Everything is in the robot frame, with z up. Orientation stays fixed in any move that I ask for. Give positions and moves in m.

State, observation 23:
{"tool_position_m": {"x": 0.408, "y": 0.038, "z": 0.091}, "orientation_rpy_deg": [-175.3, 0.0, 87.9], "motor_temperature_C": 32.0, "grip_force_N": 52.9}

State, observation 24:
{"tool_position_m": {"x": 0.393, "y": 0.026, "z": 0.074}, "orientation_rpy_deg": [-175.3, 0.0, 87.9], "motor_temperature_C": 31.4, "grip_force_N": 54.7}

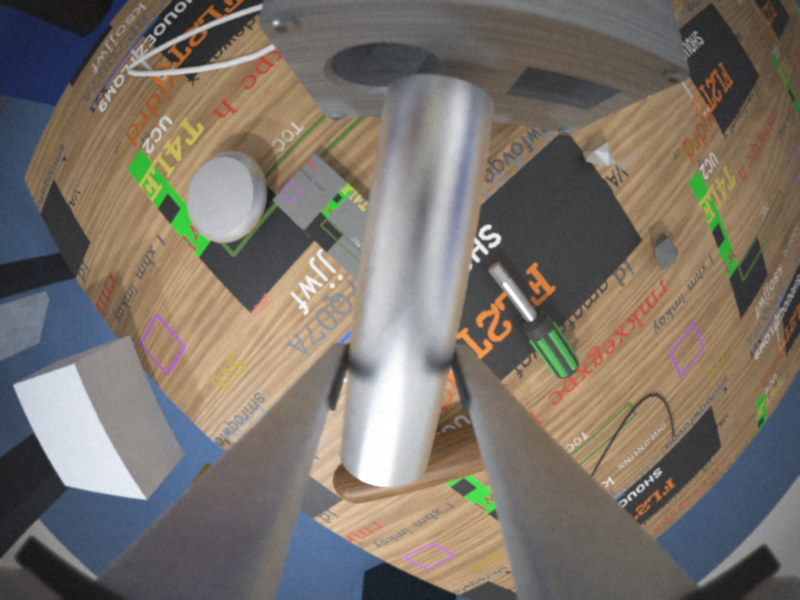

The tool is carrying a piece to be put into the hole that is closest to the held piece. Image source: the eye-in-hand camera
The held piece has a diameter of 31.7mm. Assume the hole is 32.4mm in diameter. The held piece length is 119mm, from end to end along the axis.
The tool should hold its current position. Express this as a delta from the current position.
{"x": 0.000, "y": 0.000, "z": 0.000}

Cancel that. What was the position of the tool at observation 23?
{"x": 0.408, "y": 0.038, "z": 0.091}
